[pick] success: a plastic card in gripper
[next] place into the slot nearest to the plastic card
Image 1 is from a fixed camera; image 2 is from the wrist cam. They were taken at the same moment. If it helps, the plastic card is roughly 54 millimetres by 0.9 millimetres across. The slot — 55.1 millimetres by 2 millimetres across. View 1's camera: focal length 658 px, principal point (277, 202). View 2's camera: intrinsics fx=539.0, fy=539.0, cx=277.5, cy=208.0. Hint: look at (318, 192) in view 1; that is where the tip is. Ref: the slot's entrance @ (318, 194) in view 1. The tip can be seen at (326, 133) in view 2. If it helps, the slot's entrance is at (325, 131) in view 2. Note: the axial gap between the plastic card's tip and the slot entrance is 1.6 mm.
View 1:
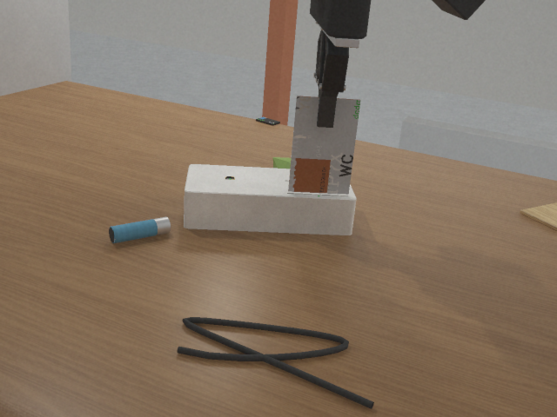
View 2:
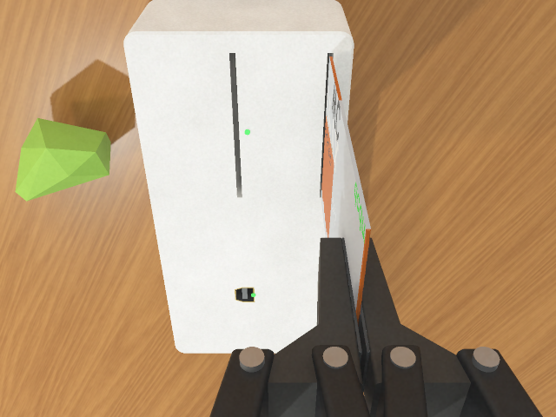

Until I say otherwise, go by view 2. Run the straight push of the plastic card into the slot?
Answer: Yes. It's lined up and straight, so slide it straight in.
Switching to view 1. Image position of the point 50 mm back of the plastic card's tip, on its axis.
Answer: (324, 139)
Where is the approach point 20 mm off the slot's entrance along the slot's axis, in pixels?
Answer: (320, 173)
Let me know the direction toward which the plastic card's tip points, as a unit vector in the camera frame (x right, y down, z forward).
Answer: [-0.08, 0.92, 0.39]
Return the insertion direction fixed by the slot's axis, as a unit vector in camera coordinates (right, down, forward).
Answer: [-0.08, 0.92, 0.39]
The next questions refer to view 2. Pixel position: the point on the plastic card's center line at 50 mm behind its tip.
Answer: (339, 224)
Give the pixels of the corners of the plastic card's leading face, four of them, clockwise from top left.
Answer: (329, 60), (332, 60), (323, 195), (321, 195)
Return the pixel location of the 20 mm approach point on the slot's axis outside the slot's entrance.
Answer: (330, 162)
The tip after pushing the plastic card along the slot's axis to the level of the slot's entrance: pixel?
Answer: (325, 131)
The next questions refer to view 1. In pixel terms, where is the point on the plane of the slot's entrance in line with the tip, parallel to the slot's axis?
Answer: (318, 194)
